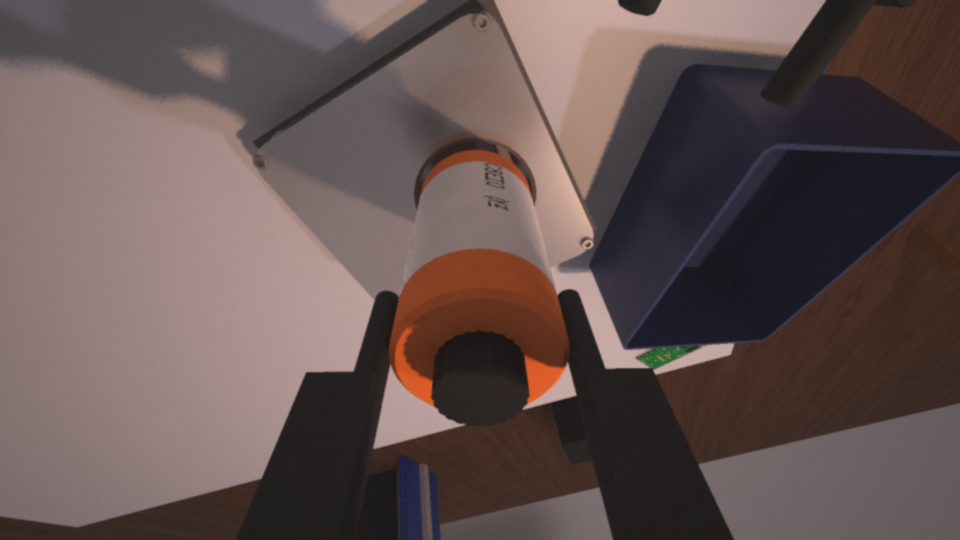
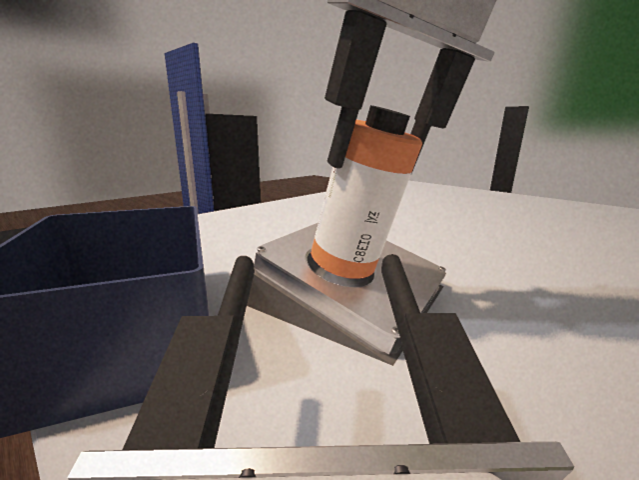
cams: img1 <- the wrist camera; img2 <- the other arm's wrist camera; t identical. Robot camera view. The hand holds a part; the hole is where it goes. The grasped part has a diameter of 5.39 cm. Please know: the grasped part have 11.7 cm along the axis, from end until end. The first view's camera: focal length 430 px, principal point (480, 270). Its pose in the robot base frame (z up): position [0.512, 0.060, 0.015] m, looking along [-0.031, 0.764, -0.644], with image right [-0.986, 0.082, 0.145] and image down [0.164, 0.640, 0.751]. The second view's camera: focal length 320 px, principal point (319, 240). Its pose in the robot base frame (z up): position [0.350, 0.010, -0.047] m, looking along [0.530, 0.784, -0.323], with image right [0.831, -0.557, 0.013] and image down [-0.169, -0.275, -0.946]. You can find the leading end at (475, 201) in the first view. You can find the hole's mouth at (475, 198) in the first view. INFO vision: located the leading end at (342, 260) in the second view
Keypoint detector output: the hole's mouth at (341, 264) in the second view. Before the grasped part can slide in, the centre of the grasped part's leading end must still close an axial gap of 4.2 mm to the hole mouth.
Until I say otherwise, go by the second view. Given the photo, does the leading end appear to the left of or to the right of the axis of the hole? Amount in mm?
right, 0.1 mm
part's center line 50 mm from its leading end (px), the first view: (477, 258)
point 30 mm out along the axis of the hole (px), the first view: (476, 228)
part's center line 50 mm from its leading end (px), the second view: (360, 204)
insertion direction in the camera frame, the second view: [-0.23, 0.86, 0.45]
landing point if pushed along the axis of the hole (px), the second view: (341, 264)
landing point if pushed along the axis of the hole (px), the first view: (475, 197)
